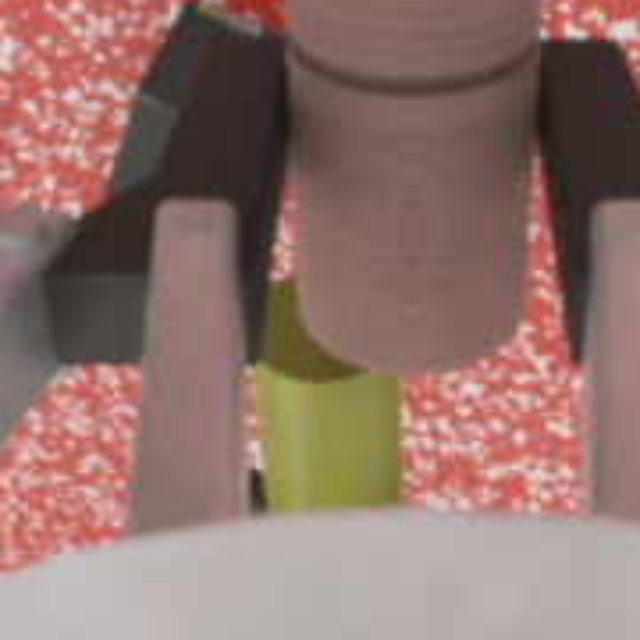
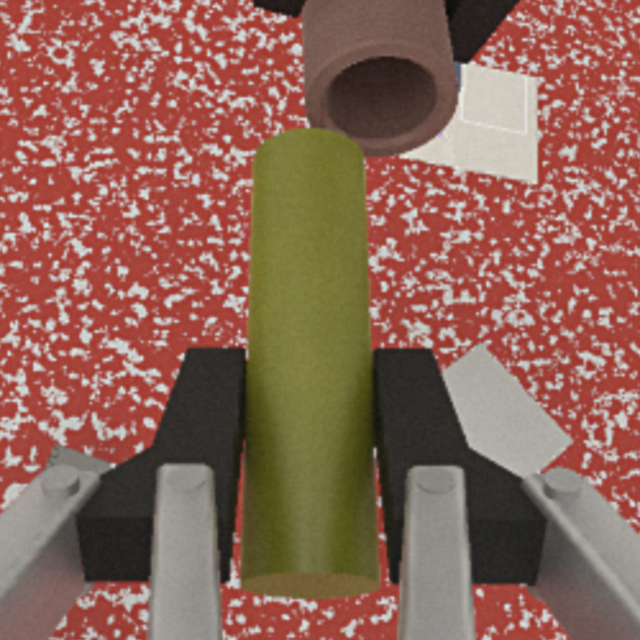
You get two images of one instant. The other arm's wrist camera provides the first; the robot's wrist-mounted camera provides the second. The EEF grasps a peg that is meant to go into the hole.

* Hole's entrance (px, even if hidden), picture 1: [412, 294]
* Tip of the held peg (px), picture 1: [323, 322]
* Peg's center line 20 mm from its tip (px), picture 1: [330, 425]
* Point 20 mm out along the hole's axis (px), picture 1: [412, 420]
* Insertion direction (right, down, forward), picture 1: [0.00, -0.90, -0.44]
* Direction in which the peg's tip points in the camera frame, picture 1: [-0.01, -0.84, -0.54]
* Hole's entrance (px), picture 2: [381, 104]
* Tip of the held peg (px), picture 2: [308, 163]
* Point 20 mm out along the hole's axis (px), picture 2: [390, 190]
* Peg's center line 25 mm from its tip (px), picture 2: [309, 289]
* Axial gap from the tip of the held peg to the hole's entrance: 10.6 mm
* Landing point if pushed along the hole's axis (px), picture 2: [307, 119]
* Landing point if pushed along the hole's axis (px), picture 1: [321, 255]
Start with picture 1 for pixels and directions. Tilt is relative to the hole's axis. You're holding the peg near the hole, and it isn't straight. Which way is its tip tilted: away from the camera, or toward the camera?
toward
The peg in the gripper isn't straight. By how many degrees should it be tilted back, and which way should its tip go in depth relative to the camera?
6°, tip away from the camera
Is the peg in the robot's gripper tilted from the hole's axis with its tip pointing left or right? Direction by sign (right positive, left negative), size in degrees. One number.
-1
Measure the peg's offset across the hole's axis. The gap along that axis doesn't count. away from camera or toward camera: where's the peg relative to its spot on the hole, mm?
away from camera, 7.9 mm
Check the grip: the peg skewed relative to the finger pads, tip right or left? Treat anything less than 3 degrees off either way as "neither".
neither
